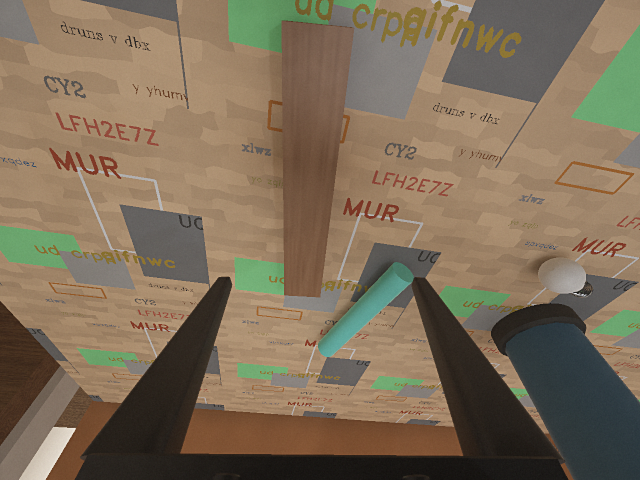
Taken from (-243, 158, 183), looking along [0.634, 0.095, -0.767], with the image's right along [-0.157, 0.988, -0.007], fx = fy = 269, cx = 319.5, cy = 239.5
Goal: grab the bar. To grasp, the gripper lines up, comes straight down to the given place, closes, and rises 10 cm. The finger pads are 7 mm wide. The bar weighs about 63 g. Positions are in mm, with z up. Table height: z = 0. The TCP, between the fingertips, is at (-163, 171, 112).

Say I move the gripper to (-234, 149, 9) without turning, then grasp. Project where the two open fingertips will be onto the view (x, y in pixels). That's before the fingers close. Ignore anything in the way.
(231, 35) and (370, 35)

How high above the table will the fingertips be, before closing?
9 mm

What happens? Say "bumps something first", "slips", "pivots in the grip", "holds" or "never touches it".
holds

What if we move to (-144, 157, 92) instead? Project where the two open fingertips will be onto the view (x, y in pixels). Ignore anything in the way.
(215, 273) and (361, 273)

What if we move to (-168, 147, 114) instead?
(161, 271) and (356, 272)

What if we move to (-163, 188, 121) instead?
(270, 305) and (462, 306)

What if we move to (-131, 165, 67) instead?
(242, 258) and (363, 258)

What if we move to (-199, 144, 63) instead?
(193, 137) and (356, 137)

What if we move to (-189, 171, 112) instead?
(227, 230) and (441, 231)

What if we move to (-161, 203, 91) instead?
(310, 258) and (463, 259)

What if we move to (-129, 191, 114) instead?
(275, 336) and (426, 337)
